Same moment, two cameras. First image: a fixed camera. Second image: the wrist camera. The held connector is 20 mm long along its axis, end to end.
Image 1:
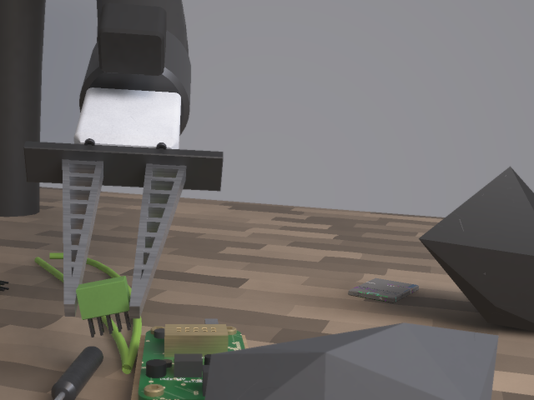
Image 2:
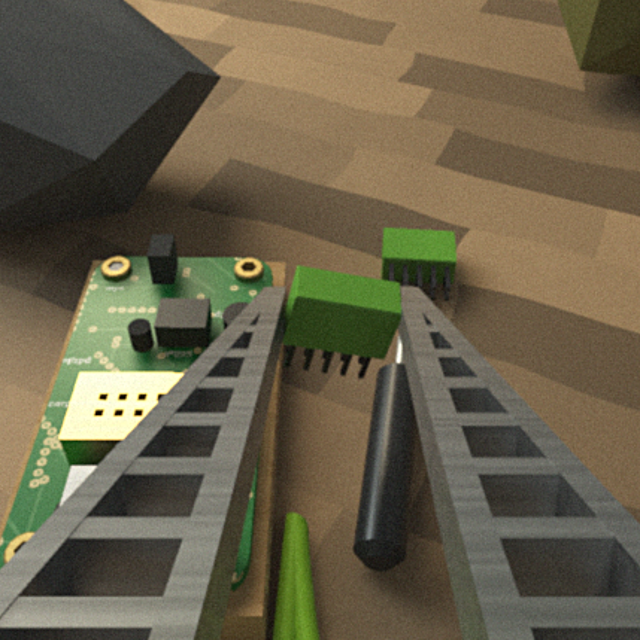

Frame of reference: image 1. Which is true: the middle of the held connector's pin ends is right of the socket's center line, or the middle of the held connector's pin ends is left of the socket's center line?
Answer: left

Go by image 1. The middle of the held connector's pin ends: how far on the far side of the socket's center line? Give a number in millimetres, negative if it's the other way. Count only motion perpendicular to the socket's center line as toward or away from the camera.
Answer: -8

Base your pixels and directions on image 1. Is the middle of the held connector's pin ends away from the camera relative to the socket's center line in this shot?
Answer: no

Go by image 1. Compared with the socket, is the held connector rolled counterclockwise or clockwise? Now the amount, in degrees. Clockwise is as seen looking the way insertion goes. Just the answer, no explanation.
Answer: clockwise, 1°

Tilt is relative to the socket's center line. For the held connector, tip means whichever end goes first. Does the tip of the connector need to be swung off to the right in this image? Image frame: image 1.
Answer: No.
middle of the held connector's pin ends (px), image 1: (111, 332)
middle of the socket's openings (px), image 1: (196, 329)
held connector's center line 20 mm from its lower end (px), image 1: (101, 282)
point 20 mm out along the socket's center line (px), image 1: (197, 281)
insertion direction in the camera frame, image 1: [-0.04, 0.99, 0.13]
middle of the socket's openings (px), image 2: (140, 404)
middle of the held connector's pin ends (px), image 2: (324, 363)
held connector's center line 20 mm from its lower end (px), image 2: (349, 289)
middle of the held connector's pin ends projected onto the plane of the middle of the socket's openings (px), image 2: (324, 369)
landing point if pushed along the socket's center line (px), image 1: (111, 336)

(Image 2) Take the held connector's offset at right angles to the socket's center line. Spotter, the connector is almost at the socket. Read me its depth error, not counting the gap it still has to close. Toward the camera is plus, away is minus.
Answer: -2 mm

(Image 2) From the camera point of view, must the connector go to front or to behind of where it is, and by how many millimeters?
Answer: To front, 2 mm
